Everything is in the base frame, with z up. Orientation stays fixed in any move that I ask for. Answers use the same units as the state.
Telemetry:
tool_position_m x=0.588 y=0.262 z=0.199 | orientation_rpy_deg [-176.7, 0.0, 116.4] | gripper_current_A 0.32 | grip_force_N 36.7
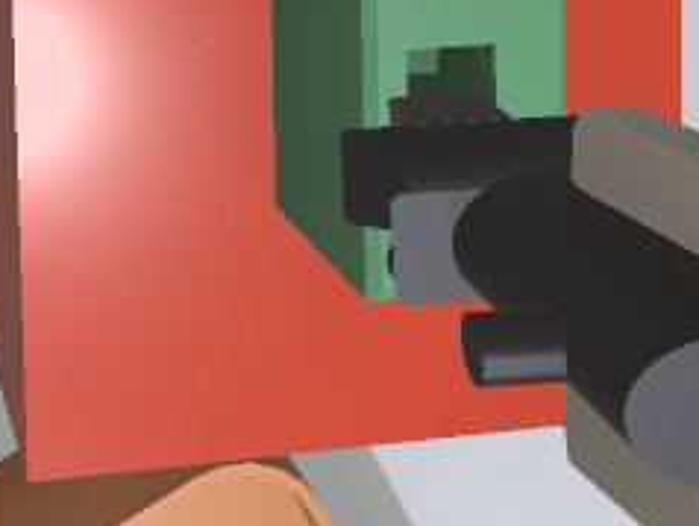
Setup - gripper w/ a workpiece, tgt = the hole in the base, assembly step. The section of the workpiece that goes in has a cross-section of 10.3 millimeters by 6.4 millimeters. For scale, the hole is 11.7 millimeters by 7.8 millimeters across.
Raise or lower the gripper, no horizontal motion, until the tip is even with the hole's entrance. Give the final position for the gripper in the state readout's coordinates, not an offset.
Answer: x=0.588 y=0.262 z=0.180
